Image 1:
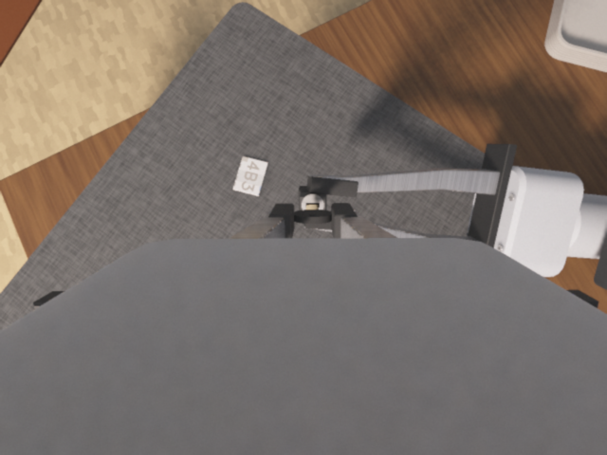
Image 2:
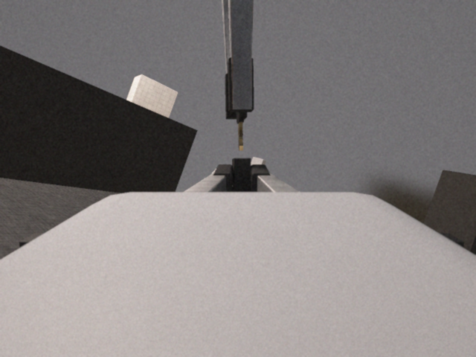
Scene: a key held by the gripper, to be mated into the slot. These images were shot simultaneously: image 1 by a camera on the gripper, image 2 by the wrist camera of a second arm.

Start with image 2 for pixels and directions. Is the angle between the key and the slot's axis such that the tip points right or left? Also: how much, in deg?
0 degrees
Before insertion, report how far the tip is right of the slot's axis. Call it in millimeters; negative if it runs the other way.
0.0
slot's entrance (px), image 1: [312, 205]
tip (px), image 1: [312, 206]
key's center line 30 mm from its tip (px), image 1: [312, 217]
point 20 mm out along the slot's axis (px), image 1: [312, 211]
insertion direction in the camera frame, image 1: [0.01, -0.22, 0.97]
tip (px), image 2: [240, 150]
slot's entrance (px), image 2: [241, 158]
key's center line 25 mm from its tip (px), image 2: [240, 112]
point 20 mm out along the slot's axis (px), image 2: [240, 128]
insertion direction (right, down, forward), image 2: [0.02, 1.00, 0.05]
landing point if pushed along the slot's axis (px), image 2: [241, 158]
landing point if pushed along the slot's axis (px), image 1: [312, 205]
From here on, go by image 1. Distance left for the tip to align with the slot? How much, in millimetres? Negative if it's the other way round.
0.0
